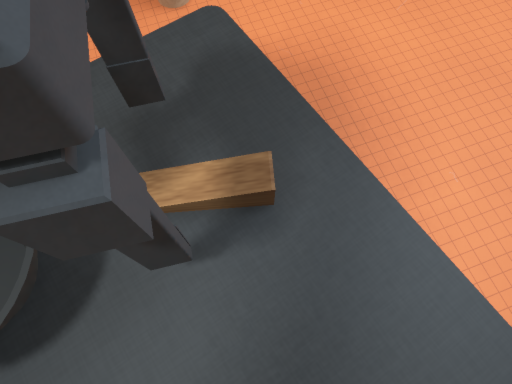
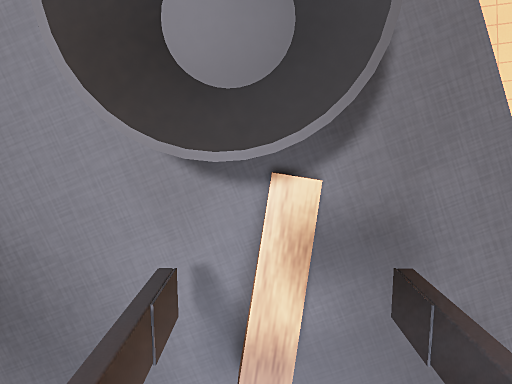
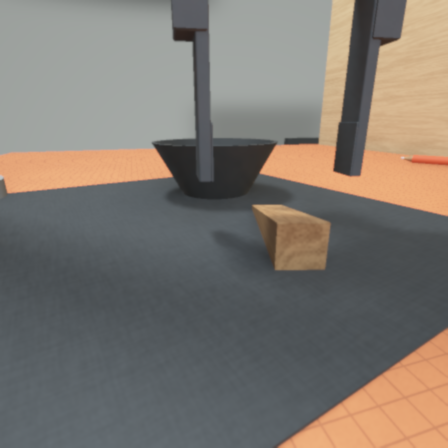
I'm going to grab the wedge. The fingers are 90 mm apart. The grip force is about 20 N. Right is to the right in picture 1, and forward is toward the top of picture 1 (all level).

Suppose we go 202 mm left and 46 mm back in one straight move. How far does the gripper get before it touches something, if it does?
About 49 mm
